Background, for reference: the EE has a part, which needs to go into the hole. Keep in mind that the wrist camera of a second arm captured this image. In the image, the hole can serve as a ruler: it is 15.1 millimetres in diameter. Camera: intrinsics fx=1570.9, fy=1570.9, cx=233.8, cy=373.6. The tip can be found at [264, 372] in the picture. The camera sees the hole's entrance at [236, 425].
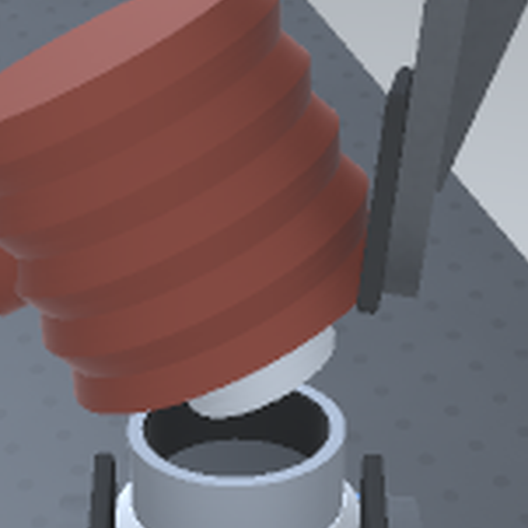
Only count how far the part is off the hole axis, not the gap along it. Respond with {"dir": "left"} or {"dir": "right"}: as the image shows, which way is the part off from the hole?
{"dir": "right"}

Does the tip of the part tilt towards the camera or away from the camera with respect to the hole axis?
towards

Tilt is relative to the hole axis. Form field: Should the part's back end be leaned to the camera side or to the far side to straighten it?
The back end should be leaned 6° to the camera side.

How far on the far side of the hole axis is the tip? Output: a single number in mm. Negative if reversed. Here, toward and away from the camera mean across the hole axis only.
1
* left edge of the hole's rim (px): [145, 426]
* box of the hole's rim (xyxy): [145, 380, 327, 475]
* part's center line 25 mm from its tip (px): [120, 100]
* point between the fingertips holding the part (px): [151, 250]
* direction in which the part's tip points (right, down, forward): [0.44, 0.82, 0.36]
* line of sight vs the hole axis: 59 deg
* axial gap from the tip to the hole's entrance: 5 mm
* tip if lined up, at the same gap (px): [235, 375]
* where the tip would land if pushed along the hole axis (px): [264, 422]
